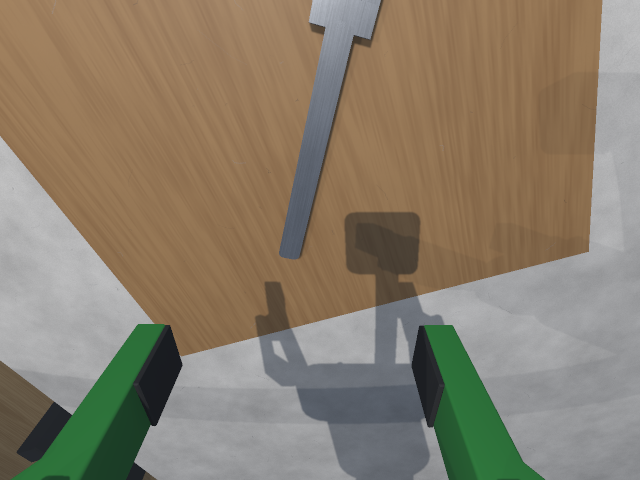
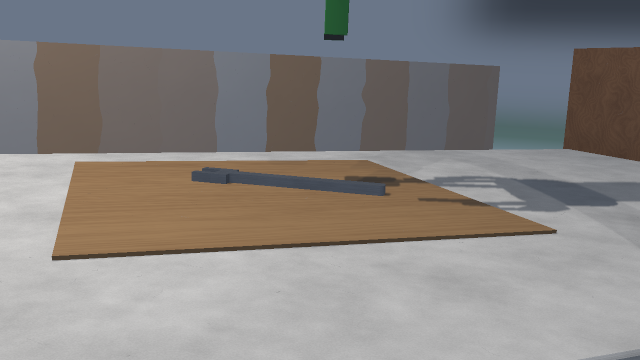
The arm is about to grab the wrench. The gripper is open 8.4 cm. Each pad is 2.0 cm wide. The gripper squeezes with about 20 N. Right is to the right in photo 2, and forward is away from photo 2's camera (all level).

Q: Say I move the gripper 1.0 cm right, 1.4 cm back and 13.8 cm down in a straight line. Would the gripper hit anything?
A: No
